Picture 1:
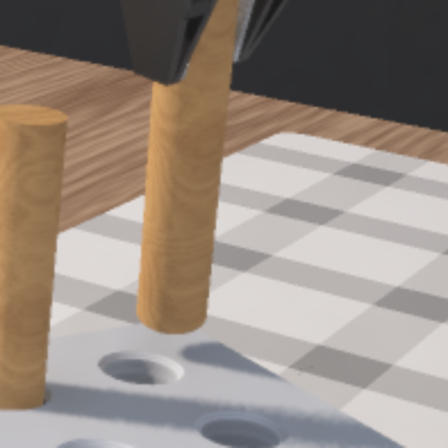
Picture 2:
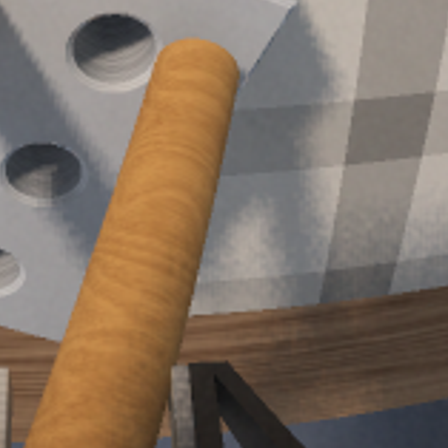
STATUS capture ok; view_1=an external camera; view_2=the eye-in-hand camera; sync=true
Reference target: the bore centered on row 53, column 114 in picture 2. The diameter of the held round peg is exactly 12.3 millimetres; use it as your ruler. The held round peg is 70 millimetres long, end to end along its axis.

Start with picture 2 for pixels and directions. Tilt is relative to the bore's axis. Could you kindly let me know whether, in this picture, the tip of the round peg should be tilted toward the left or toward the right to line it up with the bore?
The tip should be tilted toward the left.
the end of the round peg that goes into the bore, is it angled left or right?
right
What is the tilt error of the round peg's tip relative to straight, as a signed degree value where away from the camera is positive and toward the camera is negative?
-5°
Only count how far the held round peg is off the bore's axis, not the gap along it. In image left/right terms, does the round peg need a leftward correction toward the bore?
Yes
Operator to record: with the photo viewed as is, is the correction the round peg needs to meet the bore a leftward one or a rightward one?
Leftward
